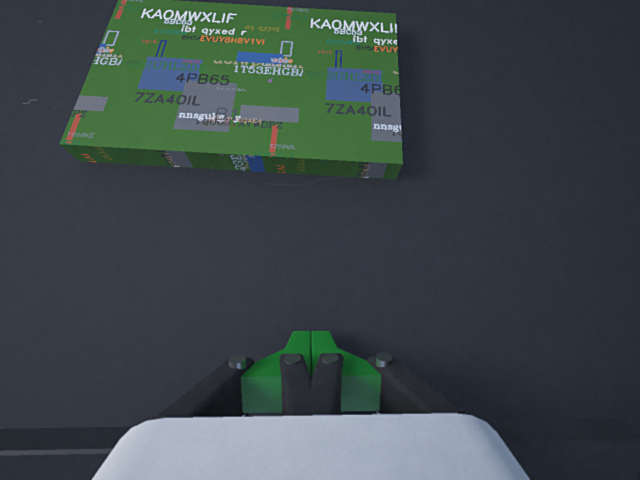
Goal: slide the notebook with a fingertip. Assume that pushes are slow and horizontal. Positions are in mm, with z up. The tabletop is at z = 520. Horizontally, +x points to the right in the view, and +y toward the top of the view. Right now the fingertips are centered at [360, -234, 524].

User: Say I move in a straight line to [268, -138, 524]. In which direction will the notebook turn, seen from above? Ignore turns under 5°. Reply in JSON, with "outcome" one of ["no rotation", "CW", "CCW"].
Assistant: {"outcome": "CW"}
